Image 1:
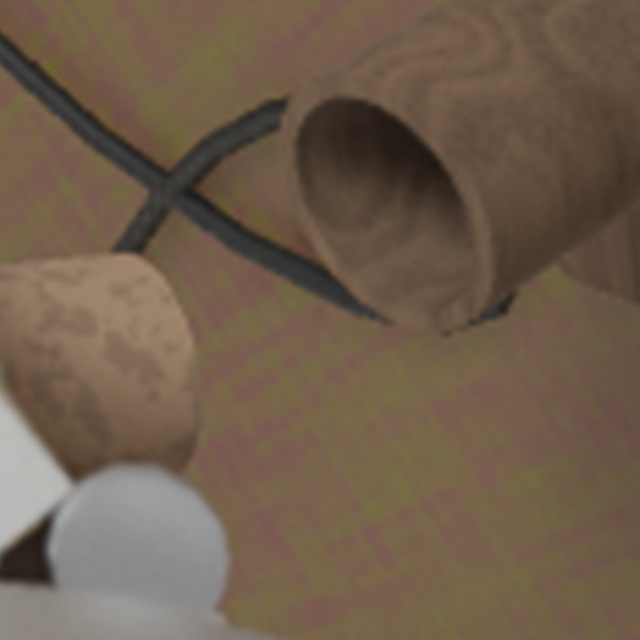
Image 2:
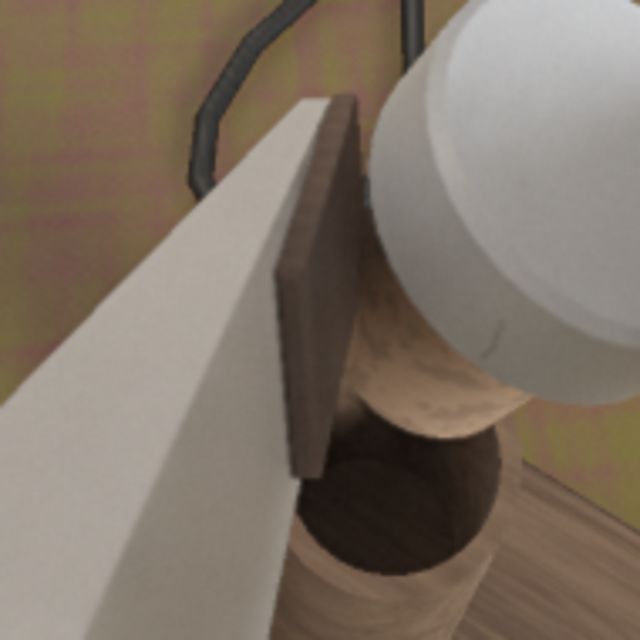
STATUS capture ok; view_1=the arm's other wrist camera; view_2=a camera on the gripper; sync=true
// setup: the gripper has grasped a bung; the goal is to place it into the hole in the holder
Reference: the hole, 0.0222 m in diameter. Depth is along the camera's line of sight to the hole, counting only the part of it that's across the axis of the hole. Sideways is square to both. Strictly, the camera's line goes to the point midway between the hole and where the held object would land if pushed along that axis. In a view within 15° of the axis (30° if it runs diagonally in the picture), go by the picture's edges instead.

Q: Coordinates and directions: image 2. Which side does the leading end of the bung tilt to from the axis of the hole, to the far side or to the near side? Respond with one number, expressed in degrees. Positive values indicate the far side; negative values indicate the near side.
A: -5.8
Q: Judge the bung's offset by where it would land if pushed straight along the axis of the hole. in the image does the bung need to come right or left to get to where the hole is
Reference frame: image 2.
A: right
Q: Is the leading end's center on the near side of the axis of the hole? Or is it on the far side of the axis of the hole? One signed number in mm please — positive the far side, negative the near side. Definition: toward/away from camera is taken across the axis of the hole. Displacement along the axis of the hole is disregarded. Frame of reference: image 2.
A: +0.3
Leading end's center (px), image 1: (138,367)
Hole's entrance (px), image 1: (381,205)
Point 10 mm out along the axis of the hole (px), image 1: (305,252)
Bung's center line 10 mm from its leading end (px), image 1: (37,387)
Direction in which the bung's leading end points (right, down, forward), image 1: [0.90, -0.11, 0.42]
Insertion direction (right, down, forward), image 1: [0.79, -0.40, 0.47]
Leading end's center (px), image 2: (430,319)
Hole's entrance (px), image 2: (395,458)
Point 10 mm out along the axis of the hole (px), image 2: (407,420)
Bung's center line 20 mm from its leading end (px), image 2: (542,212)
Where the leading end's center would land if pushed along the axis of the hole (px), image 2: (388,453)
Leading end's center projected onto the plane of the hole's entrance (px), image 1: (382,213)
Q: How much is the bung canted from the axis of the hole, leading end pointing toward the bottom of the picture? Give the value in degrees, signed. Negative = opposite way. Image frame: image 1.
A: +18.1
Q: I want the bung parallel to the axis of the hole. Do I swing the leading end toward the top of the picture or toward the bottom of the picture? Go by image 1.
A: Up
